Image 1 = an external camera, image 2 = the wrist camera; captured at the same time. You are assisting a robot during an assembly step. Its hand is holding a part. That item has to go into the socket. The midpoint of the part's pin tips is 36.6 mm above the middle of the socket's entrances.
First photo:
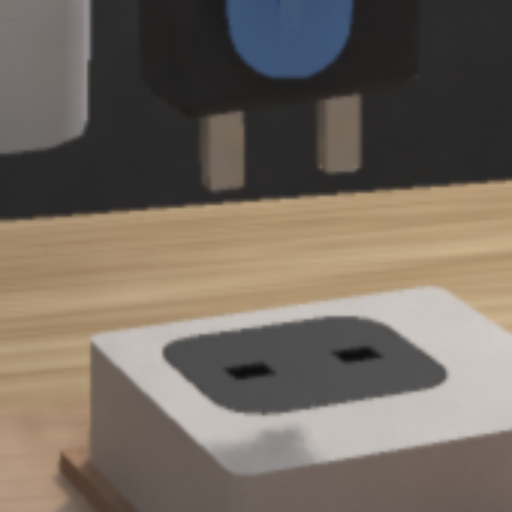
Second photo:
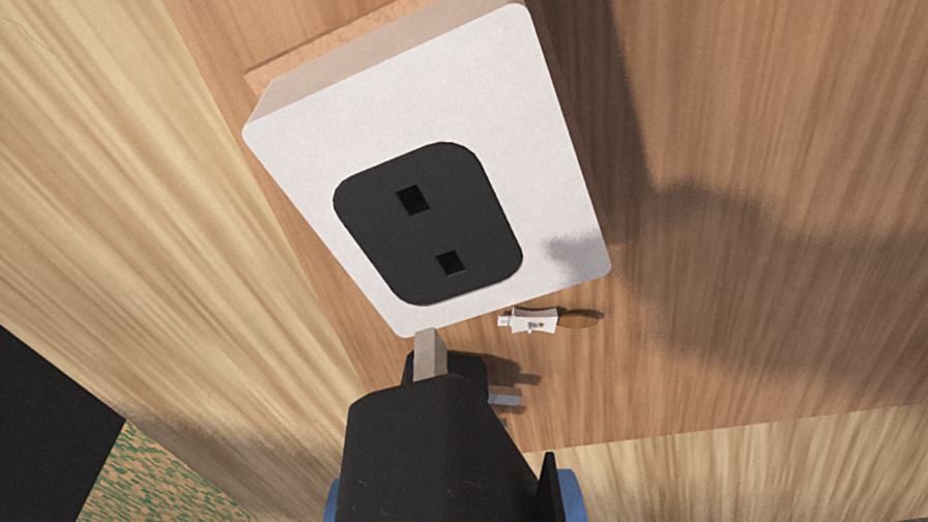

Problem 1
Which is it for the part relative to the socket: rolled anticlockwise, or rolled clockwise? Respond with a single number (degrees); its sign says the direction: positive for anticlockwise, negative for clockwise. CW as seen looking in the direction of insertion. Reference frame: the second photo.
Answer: -3
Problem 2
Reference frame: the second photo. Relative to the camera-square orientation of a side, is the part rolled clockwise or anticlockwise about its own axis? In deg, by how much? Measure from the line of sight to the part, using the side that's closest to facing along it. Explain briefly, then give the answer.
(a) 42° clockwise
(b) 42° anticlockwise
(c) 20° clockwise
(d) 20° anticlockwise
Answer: Across its leading end, its midline runs from (442, 369) to (460, 364)
Square to the camera, that would run from (441, 367) to (461, 366)
So it's rolled about 20° anticlockwise
Answer: d
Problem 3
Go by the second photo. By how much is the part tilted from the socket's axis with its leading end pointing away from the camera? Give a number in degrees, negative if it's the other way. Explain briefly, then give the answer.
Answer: If it were straight, the part would be seen about 53° from end-on
It's seen about 56° from end-on
Its rear end leans 56 - 53 = 3° further from the camera, so its leading end points nearer to the camera
Answer: -3
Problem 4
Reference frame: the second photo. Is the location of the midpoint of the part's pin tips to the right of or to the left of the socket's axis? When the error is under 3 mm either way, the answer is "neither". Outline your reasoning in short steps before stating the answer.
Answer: Leading end at (451, 366), socket at (432, 234)
Gap along the axis ≈ 36.6 mm
Pushed straight in, it lands at (448, 252)
Its miss has a component of 15.8 px to the right
Scale that way ≈ 3.91 px/mm
Offset = 15.8 / 3.91 = 4.0 mm
Answer: Right
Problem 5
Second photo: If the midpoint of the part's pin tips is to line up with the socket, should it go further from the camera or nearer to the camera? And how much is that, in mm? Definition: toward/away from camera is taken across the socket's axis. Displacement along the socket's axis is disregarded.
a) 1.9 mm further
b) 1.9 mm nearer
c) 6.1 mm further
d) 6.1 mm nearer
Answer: d
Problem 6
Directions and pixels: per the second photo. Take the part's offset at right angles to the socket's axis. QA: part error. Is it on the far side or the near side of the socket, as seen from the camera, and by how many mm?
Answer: Far side, 6.1 mm
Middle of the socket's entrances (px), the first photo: (304, 362)
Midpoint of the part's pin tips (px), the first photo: (280, 177)
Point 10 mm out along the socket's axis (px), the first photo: (306, 311)
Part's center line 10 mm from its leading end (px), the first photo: (280, 122)
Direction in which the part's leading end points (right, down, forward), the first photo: [0.02, 0.90, 0.43]
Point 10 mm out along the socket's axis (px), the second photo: (432, 260)
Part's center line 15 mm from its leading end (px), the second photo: (453, 434)
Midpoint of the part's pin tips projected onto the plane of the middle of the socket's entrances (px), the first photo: (271, 370)
